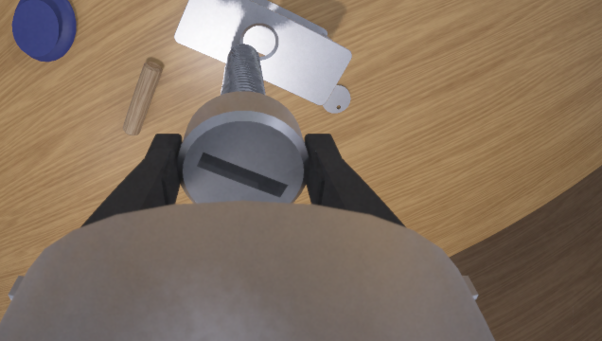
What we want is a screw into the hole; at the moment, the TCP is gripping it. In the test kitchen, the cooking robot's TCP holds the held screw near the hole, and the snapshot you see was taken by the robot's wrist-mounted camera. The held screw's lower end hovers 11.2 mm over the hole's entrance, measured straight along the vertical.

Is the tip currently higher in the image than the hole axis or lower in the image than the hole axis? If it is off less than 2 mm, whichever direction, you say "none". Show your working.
Tip at (243, 58), hole at (259, 42)
Gap along the axis ≈ 11.2 mm
Pushed straight in, it lands at (243, 54)
Its miss has a component of 12.4 px down in the image
Scale that way ≈ 1.54 px/mm
Offset = 12.4 / 1.54 = 8.1 mm
=> Lower

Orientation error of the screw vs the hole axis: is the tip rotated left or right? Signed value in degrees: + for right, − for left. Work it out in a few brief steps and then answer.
Tip at (243, 58)
50 mm back along its center line: (243, 86)
If it were straight, that would be at (242, 86)
The difference has a component of 0.8 px right
At about 2.14 px/mm, that's 0.8 / 2.14 = 0.4 mm
Its tail end leans asin(0.4 / 50) = 0° that way
=> 0
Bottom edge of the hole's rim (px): (259, 57)
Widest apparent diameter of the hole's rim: 32 px
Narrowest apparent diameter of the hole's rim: 31 px
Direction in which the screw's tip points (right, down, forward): [0.00, -0.46, 0.89]
